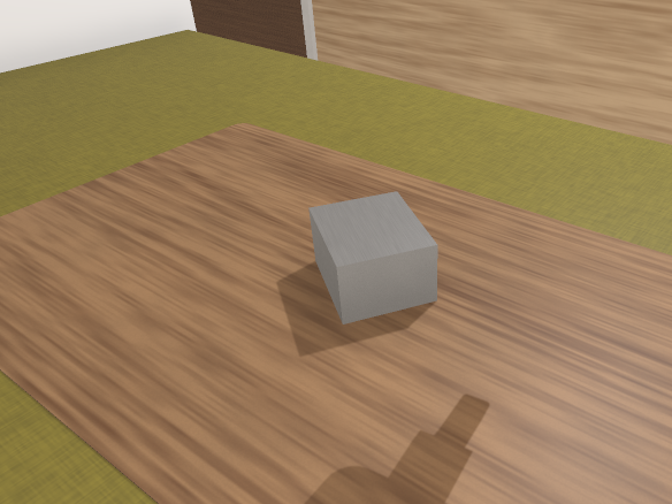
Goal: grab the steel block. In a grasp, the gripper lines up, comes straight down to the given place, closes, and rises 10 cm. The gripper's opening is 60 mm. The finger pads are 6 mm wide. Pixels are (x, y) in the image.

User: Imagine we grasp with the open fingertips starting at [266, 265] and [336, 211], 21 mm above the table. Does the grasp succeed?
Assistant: No
